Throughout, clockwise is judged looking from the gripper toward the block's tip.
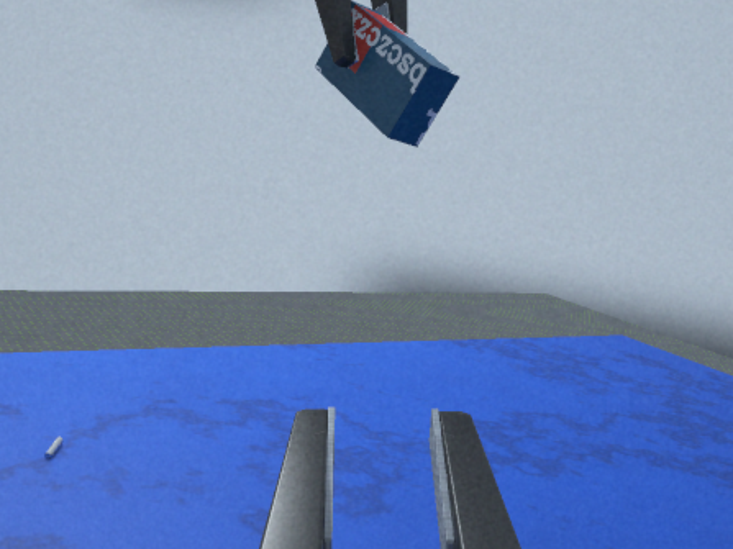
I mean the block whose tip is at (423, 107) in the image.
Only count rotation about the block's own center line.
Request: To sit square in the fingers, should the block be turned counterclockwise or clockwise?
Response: Clockwise
